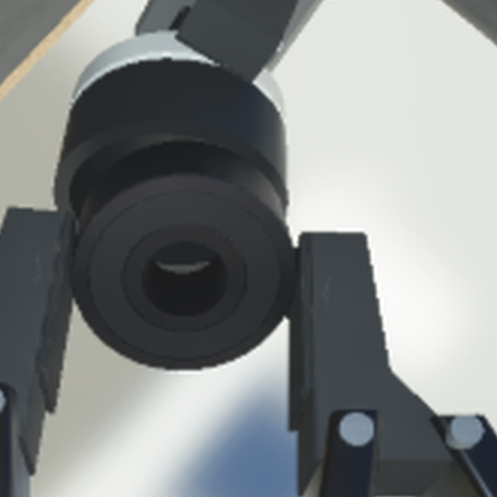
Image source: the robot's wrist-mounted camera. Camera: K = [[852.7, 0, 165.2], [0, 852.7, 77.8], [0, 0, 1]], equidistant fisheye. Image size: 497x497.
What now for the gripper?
Swing the grasped bearing's rear end 3° left and 26° to the far side, pivoting on its leading end. Move the grasped bearing 2.6 mm left and 1.4 mm to the far side. Then slide it straight in.

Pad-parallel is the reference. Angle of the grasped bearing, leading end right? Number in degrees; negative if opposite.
-4
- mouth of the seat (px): (169, 205)
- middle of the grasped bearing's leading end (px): (182, 237)
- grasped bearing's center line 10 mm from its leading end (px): (184, 265)
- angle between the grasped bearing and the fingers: 28°
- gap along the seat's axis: 8.0 mm
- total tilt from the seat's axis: 27°
